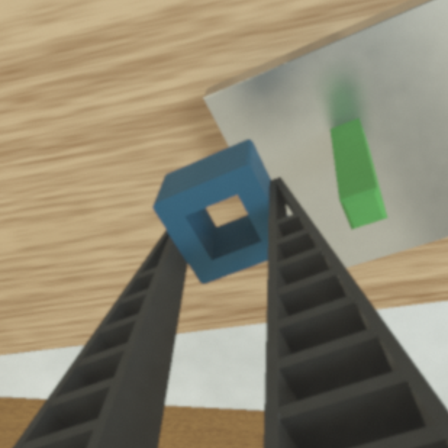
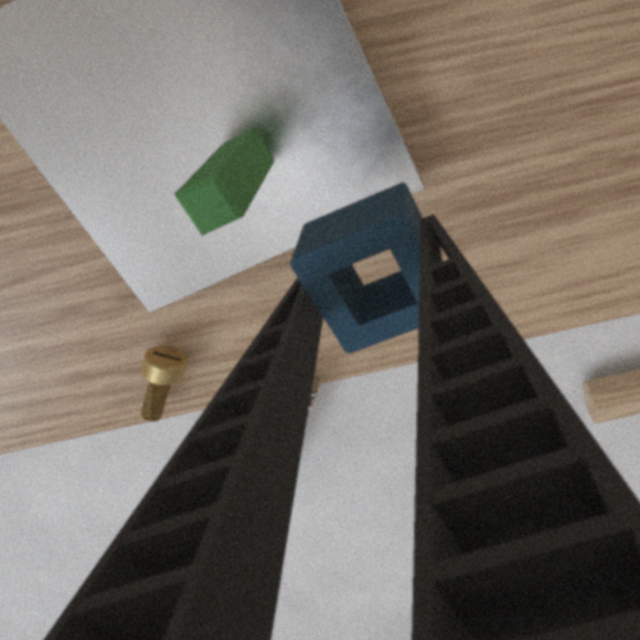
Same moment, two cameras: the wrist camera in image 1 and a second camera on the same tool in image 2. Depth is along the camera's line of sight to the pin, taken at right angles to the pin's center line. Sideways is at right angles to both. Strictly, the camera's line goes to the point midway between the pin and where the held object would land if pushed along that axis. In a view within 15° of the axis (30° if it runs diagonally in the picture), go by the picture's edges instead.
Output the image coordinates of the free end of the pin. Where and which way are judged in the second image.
(207, 207)
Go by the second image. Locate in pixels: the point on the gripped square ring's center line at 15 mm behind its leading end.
(374, 282)
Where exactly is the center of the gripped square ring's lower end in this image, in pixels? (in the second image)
(377, 250)
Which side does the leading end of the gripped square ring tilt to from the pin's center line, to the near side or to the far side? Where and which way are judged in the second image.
near side
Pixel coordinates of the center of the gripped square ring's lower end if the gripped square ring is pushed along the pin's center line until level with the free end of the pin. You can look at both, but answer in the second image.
(377, 237)
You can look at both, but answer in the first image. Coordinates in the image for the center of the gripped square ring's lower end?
(228, 197)
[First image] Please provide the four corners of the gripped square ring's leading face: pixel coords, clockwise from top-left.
(162, 175), (251, 137), (289, 218), (207, 249)
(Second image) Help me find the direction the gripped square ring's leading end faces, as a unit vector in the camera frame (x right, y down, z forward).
[-0.02, -0.54, 0.84]
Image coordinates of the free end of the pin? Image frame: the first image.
(364, 211)
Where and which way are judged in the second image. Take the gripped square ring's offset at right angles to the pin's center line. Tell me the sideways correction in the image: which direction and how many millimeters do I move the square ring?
Left, 39.8 mm
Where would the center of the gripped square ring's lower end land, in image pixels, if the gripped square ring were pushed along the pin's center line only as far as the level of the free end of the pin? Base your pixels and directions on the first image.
(231, 182)
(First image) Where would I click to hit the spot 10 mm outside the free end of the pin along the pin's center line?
(368, 230)
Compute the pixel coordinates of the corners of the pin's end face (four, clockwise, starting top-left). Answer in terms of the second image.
(179, 198), (213, 181), (235, 216), (202, 231)
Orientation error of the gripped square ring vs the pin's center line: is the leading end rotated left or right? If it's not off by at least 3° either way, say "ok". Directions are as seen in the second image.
ok
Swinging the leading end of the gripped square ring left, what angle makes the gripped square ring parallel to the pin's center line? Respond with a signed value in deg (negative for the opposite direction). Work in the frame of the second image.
1
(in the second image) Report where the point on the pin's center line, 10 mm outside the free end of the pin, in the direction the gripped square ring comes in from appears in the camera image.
(196, 222)
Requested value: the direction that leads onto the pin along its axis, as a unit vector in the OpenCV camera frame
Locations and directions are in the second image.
[-0.08, -0.46, 0.88]
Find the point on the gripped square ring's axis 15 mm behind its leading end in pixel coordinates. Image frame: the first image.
(224, 223)
